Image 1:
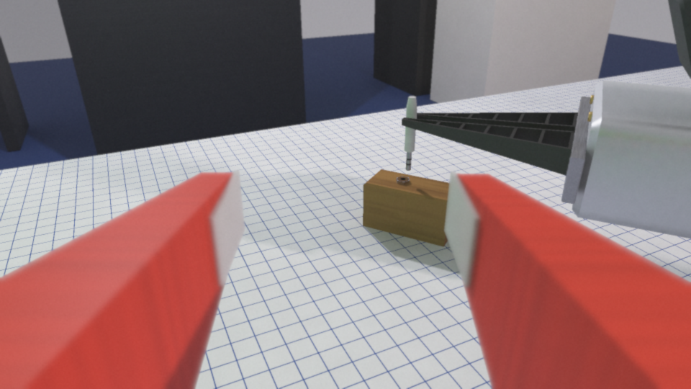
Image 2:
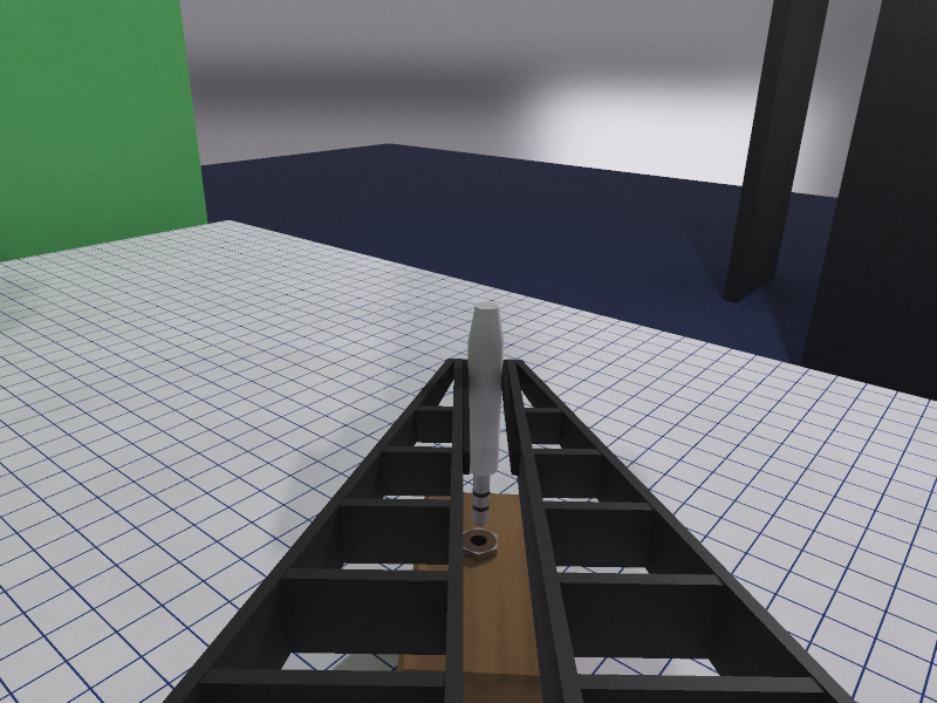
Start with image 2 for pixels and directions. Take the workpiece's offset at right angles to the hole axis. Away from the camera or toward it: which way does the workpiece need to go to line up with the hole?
away
